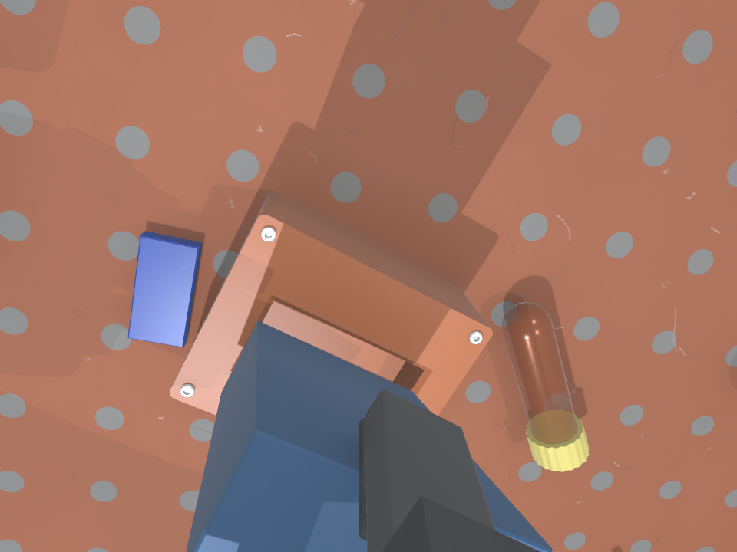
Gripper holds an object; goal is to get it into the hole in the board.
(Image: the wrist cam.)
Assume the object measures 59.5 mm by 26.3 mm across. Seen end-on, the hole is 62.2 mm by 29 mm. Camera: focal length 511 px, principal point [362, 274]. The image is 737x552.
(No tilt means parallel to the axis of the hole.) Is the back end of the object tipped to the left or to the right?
right
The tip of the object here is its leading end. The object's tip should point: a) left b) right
b
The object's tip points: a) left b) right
a
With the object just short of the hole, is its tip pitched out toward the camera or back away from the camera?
Back away from the camera
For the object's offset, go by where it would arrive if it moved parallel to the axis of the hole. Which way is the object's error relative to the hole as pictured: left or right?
Left
